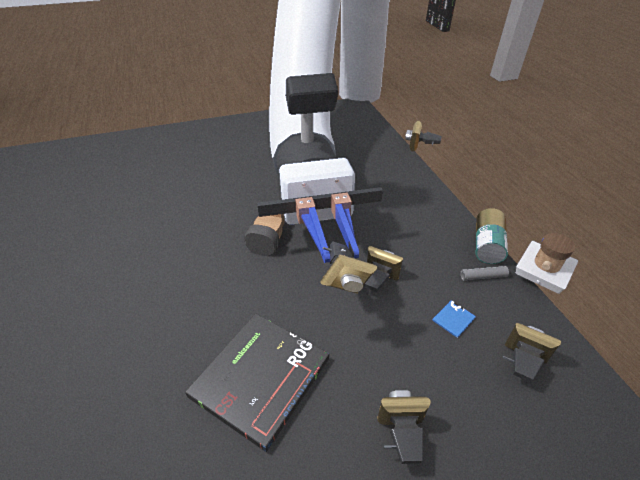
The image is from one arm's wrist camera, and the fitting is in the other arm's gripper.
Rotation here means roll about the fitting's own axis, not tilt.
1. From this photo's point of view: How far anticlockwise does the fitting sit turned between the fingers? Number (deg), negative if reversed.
-30

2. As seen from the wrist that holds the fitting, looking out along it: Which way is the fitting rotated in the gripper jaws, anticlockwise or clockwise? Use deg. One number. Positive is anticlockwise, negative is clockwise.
30

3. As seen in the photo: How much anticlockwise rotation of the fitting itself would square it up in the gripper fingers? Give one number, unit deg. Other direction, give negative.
30

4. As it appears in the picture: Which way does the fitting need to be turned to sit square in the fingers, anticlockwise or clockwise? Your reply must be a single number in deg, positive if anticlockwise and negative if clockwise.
30
